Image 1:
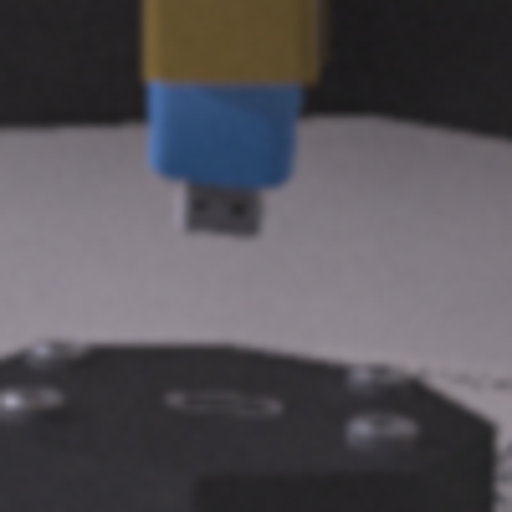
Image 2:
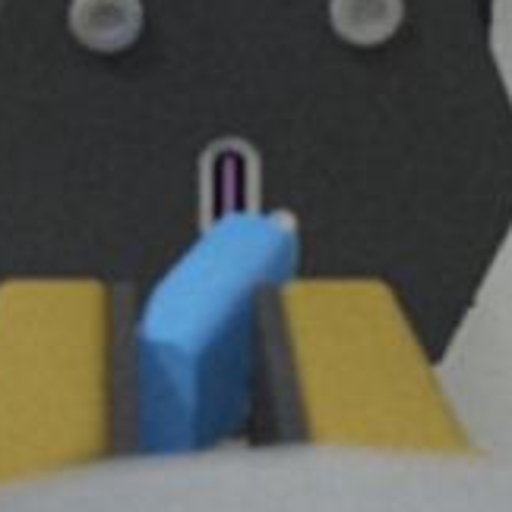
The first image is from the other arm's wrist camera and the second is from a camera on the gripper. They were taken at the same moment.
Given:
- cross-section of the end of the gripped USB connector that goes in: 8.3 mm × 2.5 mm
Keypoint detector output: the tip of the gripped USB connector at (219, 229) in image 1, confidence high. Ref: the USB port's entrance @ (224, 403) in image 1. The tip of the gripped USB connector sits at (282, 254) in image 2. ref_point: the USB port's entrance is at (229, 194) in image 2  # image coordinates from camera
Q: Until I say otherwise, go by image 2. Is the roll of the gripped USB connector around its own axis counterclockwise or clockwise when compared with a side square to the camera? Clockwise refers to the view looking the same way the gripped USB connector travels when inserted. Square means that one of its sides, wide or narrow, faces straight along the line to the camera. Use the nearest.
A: counterclockwise
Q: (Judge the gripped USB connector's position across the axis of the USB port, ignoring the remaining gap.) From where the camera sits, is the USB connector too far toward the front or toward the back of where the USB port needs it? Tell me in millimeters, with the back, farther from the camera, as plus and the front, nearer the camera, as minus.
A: -1 mm
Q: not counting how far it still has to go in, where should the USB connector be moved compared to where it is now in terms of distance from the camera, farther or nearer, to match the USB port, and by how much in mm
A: farther, 1 mm
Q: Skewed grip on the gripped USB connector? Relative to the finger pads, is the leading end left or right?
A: right
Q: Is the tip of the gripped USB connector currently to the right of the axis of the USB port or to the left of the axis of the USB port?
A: right
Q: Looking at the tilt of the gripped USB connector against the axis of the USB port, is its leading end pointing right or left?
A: right
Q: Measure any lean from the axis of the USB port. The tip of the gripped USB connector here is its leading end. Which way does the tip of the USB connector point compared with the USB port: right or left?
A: Right
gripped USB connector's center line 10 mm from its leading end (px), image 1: (222, 141)
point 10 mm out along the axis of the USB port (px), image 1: (229, 299)
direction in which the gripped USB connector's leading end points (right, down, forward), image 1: [0.00, 0.92, 0.40]
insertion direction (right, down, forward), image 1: [-0.05, 1.00, -0.01]
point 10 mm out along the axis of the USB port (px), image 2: (236, 241)
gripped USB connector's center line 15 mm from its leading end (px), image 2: (216, 335)
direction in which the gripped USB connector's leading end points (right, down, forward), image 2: [0.41, -0.42, 0.81]
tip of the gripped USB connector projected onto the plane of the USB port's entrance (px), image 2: (268, 179)
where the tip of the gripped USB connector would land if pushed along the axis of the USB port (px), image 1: (211, 394)
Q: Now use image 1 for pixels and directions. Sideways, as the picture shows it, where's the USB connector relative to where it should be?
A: Too far left
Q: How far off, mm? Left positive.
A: 1 mm
